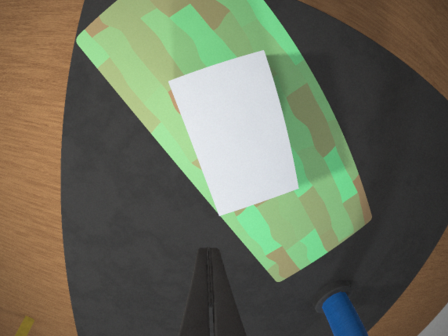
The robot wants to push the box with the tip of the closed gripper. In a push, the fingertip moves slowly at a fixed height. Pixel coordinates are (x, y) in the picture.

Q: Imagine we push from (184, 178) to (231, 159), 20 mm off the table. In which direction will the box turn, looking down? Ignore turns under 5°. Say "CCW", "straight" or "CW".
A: CCW
